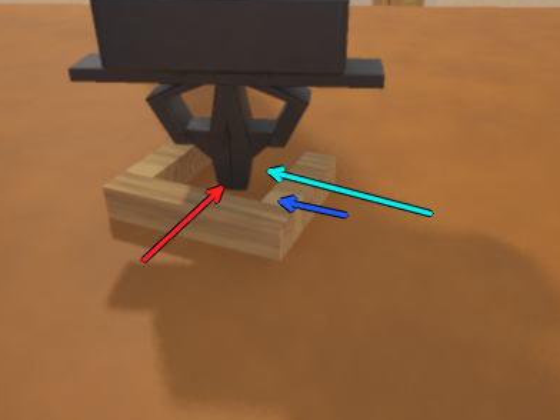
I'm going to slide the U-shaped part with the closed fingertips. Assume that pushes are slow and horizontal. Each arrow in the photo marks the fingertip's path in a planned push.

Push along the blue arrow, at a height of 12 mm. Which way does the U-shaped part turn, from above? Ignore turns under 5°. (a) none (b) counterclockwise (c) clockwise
a
